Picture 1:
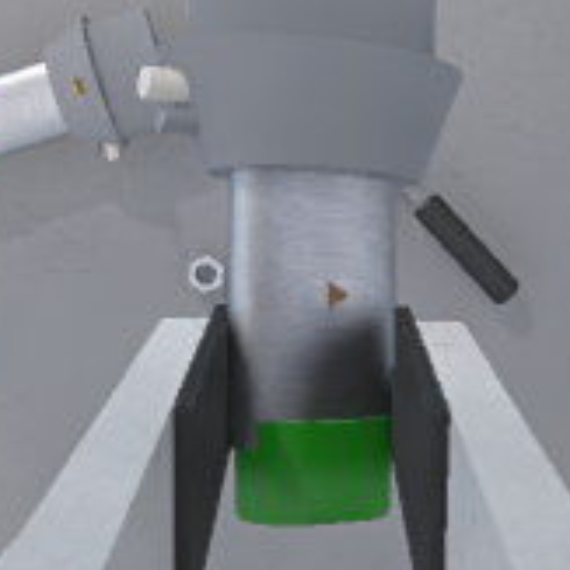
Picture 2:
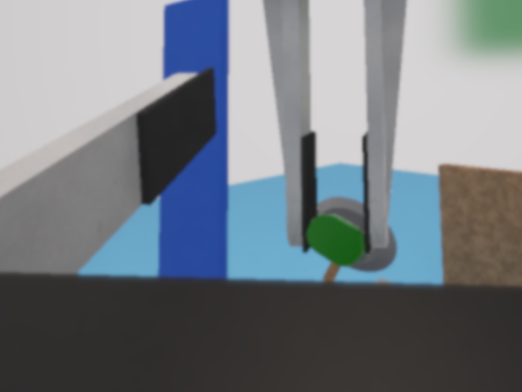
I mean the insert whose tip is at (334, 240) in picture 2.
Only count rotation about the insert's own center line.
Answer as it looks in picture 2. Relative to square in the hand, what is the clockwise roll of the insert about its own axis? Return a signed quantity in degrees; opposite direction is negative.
29.4
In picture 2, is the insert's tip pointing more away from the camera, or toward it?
Toward
